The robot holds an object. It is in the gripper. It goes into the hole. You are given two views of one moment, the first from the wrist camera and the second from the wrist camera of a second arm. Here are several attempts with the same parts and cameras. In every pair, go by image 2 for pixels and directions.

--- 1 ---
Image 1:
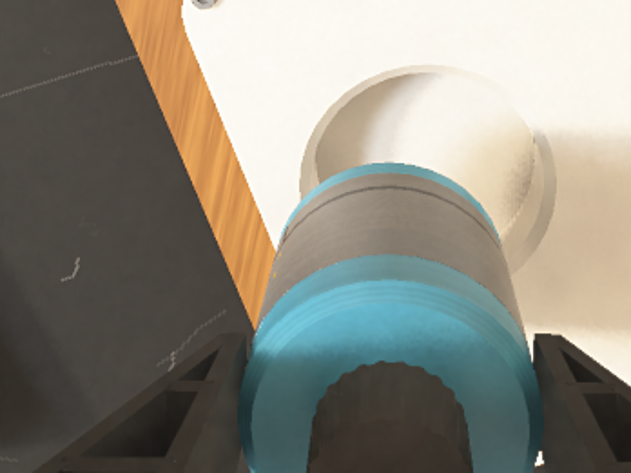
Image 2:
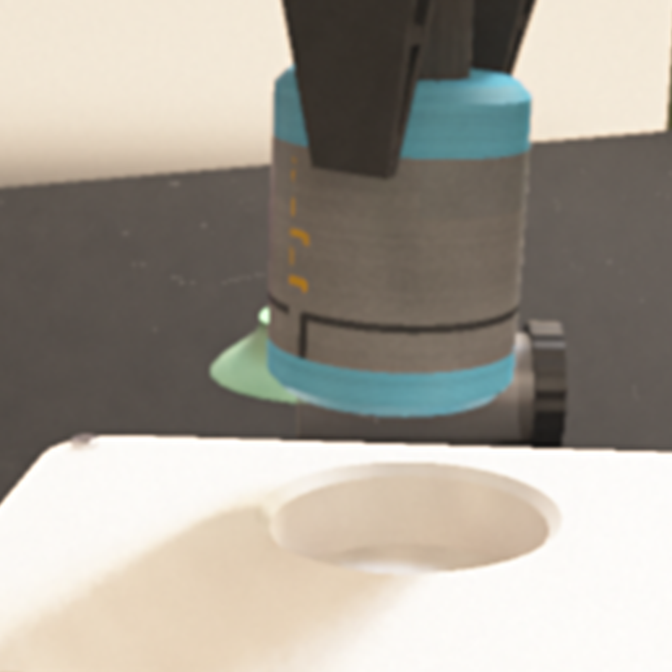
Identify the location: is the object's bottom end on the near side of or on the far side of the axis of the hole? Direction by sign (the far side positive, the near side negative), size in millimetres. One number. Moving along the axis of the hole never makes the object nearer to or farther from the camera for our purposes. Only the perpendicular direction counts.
8.8

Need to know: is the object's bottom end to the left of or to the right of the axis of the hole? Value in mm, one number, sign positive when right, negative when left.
-3.5

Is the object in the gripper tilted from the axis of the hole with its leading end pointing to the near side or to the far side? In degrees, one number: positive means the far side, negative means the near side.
1

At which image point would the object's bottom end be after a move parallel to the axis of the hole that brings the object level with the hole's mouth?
(388, 490)

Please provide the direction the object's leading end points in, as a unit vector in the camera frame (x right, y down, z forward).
[-0.07, 0.95, 0.30]

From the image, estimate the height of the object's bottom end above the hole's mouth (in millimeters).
18.0

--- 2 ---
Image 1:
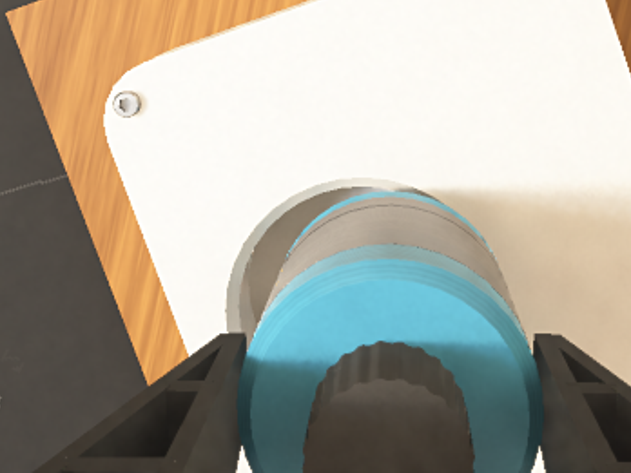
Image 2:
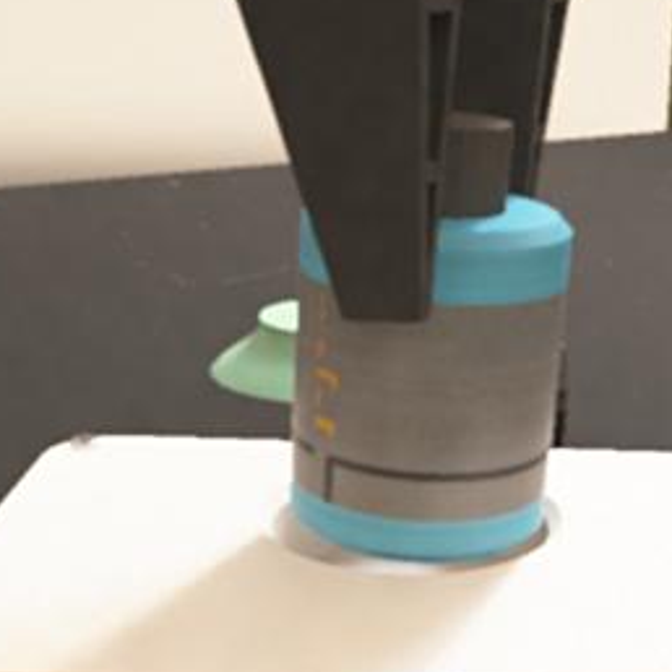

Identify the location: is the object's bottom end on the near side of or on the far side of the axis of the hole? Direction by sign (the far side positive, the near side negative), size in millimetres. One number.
-5.4

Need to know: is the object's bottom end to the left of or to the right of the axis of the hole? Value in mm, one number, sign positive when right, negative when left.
0.8

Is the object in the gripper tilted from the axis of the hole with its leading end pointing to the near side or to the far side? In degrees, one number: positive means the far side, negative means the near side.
1

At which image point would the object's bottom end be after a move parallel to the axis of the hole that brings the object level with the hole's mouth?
(415, 525)

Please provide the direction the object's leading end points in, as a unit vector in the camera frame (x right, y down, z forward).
[-0.08, 0.95, 0.29]

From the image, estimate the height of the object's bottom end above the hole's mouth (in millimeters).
1.4
